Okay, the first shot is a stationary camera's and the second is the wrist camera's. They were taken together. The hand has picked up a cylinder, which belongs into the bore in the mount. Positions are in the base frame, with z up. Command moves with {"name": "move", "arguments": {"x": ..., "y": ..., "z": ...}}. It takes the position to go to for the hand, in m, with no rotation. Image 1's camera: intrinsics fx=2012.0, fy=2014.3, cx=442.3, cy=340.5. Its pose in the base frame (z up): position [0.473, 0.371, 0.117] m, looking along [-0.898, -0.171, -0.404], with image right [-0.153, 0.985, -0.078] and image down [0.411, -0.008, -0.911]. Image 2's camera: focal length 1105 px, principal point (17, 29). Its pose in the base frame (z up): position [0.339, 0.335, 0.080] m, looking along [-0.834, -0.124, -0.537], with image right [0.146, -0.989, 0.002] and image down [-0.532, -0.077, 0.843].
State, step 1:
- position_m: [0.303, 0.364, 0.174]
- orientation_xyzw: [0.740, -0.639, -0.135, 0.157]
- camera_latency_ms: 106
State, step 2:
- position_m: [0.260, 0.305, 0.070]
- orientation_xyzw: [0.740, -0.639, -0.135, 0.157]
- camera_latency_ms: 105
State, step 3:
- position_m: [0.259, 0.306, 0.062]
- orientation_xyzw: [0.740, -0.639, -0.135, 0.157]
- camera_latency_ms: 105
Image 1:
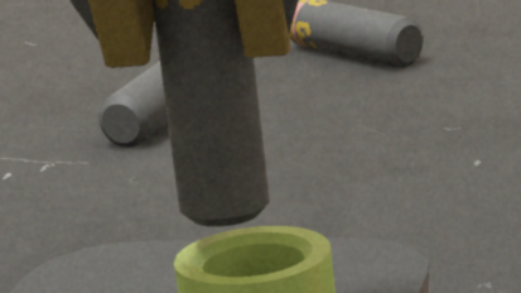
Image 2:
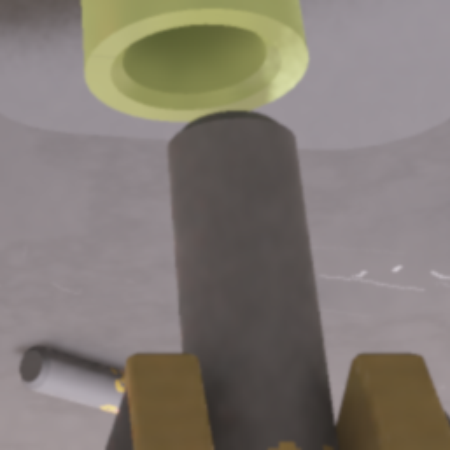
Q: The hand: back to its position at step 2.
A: {"name": "move", "arguments": {"x": 0.260, "y": 0.305, "z": 0.070}}
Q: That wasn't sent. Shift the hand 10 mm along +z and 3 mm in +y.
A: {"name": "move", "arguments": {"x": 0.259, "y": 0.309, "z": 0.072}}
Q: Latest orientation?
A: [0.740, -0.639, -0.135, 0.157]
